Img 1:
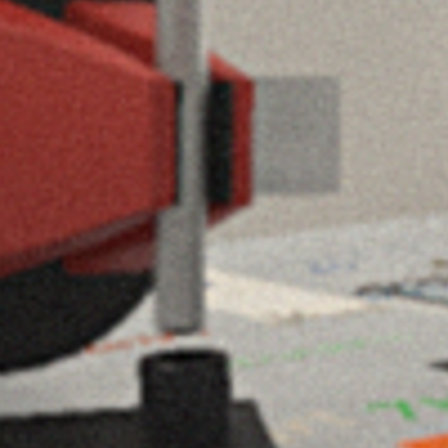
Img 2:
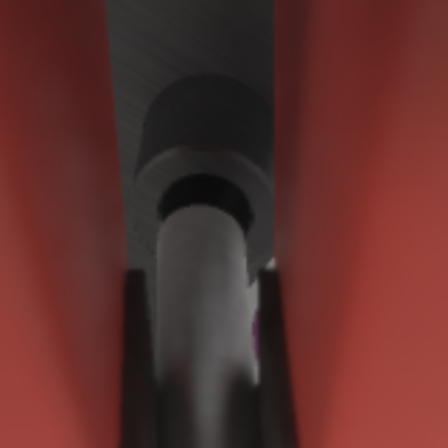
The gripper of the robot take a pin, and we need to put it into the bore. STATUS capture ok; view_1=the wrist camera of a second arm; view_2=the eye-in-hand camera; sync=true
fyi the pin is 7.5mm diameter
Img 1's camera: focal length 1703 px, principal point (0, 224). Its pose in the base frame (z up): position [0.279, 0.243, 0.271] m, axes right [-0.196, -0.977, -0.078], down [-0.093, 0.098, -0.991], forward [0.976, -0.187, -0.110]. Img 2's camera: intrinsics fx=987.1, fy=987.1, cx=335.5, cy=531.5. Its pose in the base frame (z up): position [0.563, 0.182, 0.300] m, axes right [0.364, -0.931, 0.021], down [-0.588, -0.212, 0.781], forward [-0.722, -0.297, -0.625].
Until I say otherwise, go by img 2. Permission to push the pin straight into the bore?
Not yet. Swing the pin's tail end 5 degrees left, pivoting on its tip. Then guide it straight in.
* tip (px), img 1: (179, 332)
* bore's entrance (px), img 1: (183, 356)
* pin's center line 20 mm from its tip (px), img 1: (180, 193)
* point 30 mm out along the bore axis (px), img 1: (169, 148)
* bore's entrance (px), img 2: (205, 217)
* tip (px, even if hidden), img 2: (200, 238)
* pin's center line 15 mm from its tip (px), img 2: (206, 353)
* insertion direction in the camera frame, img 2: [-0.02, -0.78, 0.62]
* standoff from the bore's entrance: 3.5 mm
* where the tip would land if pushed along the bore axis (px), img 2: (203, 215)
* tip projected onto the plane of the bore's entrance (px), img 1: (181, 356)
